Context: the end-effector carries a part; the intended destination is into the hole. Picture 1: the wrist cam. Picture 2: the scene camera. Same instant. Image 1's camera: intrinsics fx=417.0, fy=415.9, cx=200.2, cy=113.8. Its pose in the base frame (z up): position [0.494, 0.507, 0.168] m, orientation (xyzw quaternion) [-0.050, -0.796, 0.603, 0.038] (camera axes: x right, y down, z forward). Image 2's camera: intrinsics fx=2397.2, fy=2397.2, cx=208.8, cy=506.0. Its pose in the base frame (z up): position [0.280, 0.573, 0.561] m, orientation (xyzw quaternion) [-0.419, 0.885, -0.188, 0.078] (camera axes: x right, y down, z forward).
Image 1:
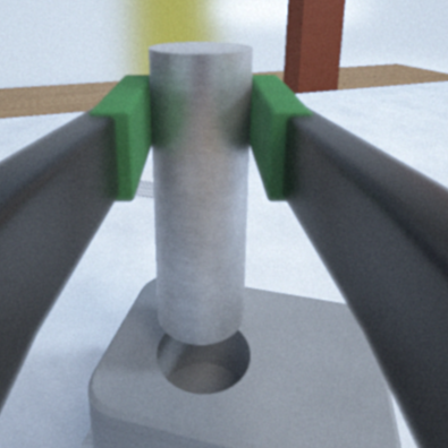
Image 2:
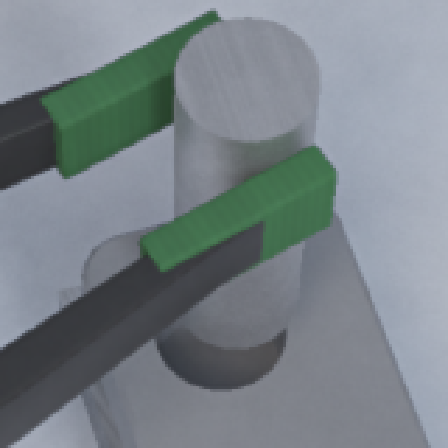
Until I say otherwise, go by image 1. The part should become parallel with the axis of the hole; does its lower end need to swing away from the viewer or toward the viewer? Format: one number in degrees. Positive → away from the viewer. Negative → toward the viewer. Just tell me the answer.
0

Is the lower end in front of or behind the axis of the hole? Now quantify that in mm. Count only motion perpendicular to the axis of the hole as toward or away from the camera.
4 mm behind
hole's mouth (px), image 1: (203, 351)
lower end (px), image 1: (200, 310)
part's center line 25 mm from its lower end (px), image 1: (200, 246)
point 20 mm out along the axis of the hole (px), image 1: (203, 302)
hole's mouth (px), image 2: (220, 331)
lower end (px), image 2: (235, 293)
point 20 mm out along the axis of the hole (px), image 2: (222, 290)
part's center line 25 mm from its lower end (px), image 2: (238, 240)
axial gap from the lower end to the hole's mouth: 13 mm
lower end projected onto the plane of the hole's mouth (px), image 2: (233, 319)
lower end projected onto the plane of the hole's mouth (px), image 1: (200, 341)
